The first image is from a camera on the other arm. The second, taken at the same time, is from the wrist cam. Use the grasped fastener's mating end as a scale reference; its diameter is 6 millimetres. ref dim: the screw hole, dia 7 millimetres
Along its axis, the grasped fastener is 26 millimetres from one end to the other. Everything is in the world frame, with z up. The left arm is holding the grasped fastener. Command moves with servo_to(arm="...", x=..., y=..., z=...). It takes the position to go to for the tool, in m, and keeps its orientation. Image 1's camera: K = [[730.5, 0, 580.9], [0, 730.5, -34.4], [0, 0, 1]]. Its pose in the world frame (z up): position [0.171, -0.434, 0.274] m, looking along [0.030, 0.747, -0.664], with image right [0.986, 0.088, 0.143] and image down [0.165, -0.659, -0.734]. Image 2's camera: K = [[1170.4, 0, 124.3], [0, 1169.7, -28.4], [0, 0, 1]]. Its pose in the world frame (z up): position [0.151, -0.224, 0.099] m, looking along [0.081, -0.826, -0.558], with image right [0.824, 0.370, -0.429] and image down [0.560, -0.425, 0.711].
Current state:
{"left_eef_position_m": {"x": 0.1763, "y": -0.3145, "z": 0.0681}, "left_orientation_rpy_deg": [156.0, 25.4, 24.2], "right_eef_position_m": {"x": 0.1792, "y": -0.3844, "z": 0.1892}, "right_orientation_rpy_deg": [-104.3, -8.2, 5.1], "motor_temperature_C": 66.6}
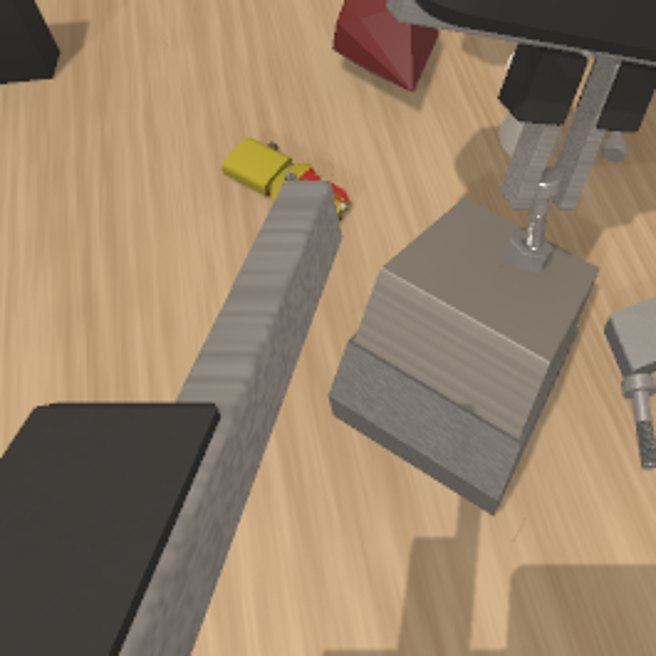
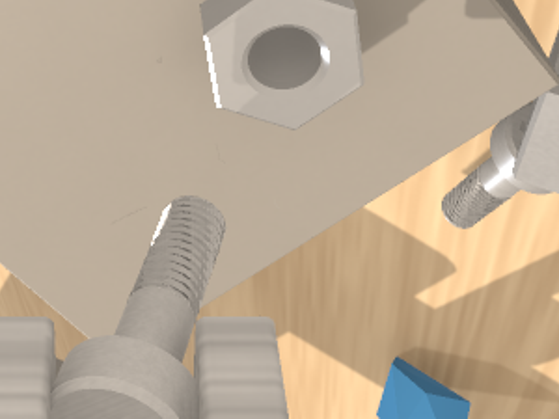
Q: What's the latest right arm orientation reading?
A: [-104.3, -8.2, 5.1]
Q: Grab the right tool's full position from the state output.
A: {"x": 0.1792, "y": -0.3844, "z": 0.1892}
